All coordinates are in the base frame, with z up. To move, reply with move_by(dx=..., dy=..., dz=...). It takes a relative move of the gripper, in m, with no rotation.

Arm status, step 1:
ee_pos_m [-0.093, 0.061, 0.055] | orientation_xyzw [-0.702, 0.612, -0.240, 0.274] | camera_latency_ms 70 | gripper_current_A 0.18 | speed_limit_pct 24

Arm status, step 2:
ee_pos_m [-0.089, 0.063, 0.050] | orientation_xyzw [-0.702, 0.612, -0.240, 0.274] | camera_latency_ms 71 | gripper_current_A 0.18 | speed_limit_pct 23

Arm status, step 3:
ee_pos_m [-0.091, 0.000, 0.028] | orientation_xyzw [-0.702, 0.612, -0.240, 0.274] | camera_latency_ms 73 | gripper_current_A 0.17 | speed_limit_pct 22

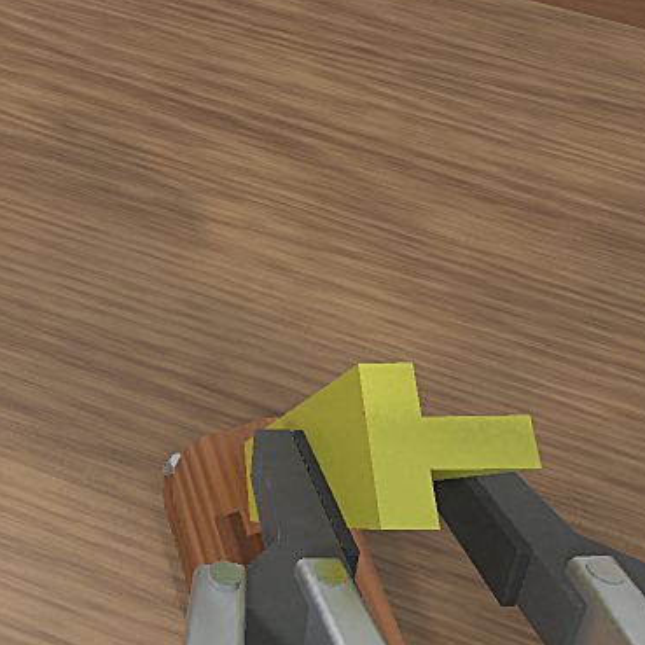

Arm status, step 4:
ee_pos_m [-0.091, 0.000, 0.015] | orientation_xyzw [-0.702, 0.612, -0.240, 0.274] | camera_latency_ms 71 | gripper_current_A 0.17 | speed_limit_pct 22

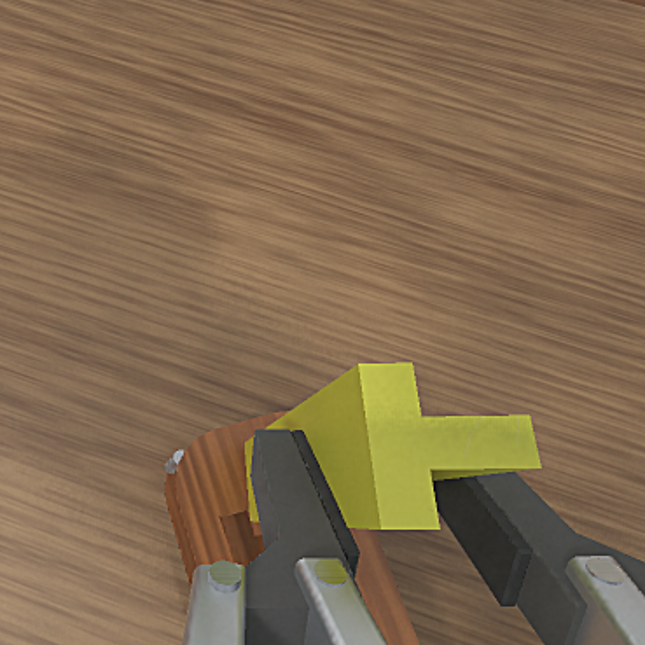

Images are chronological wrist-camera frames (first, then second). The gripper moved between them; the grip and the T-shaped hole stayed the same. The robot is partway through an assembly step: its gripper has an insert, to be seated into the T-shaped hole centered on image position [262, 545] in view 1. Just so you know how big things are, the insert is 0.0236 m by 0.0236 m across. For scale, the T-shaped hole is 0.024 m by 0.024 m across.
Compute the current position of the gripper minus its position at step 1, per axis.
[0.002, -0.061, -0.040]
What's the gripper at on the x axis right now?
-0.091
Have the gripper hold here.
move_by(dx=0.000, dy=0.000, dz=0.000)
